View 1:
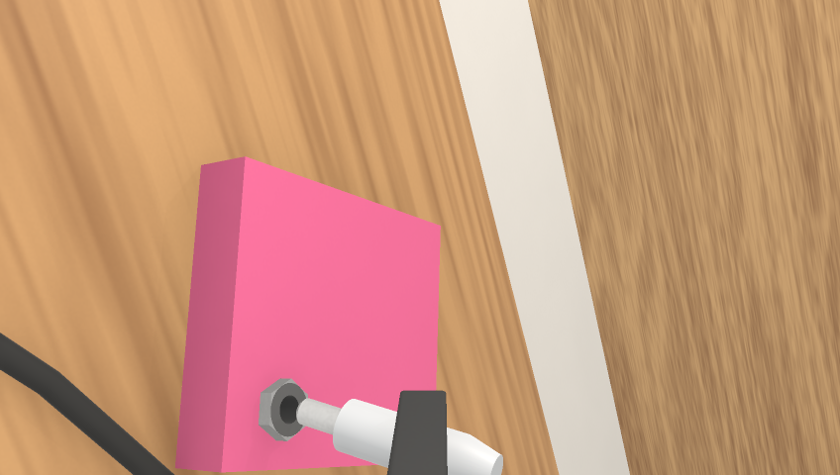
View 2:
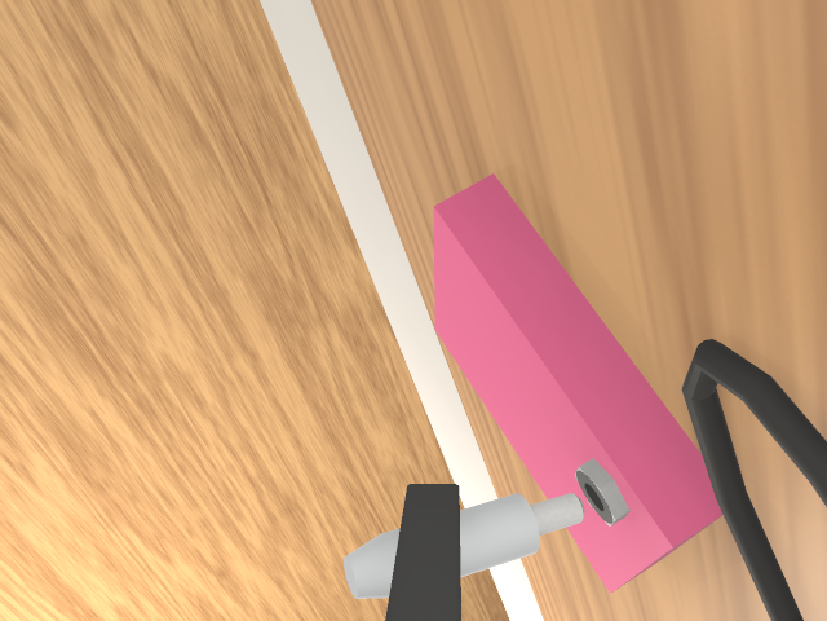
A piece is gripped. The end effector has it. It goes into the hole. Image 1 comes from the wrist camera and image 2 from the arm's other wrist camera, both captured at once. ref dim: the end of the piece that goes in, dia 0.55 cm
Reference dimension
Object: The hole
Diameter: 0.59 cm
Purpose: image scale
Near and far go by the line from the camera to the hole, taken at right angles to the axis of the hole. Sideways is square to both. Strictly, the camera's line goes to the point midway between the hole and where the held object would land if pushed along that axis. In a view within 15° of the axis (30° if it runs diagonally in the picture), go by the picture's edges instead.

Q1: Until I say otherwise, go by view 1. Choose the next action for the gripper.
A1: Swing the piece's rear end 14 degrees up in the image and 13 degrees towards the camera, pivoting on its tip. Then guide it straight in.
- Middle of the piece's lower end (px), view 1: (301, 410)
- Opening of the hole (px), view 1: (289, 409)
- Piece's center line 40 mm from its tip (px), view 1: (479, 468)
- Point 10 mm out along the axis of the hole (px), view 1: (325, 410)
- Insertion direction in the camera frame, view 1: [-0.82, 0.09, 0.56]
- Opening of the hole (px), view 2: (594, 497)
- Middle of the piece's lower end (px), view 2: (579, 506)
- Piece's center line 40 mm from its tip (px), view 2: (369, 571)
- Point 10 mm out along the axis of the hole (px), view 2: (548, 526)
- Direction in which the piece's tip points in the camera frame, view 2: [0.92, -0.20, 0.34]
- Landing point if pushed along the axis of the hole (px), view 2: (594, 496)
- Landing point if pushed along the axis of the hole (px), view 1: (289, 409)
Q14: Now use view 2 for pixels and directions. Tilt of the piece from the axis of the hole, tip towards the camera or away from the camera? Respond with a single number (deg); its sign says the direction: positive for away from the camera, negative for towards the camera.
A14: +13
